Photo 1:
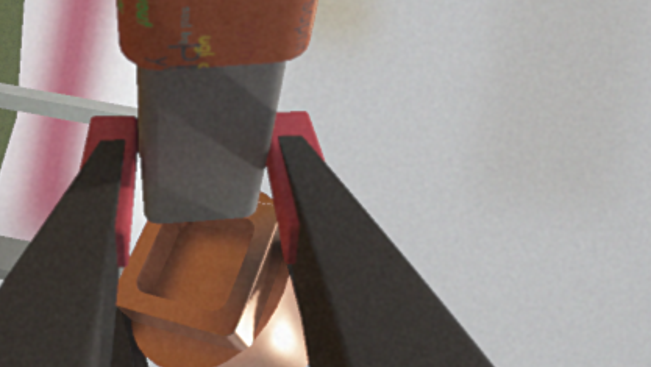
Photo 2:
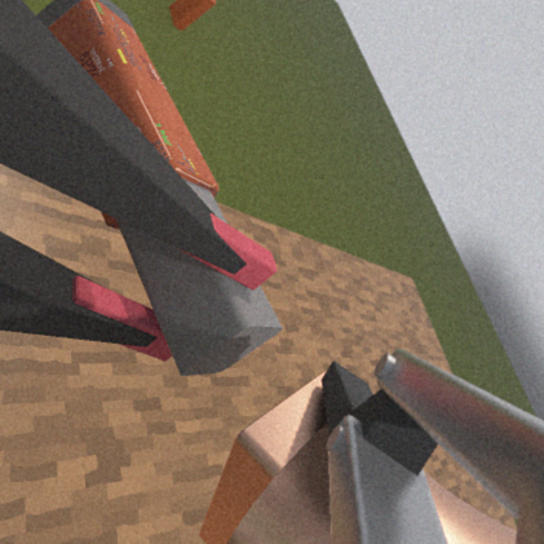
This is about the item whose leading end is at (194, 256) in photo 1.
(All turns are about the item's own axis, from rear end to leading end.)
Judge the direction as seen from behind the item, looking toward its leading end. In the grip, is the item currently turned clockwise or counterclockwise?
Counterclockwise
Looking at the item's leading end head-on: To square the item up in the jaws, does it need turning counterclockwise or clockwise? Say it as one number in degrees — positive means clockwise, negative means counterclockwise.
-29
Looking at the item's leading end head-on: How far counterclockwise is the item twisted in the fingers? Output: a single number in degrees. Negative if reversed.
-29
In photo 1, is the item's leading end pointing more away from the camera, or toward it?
Toward
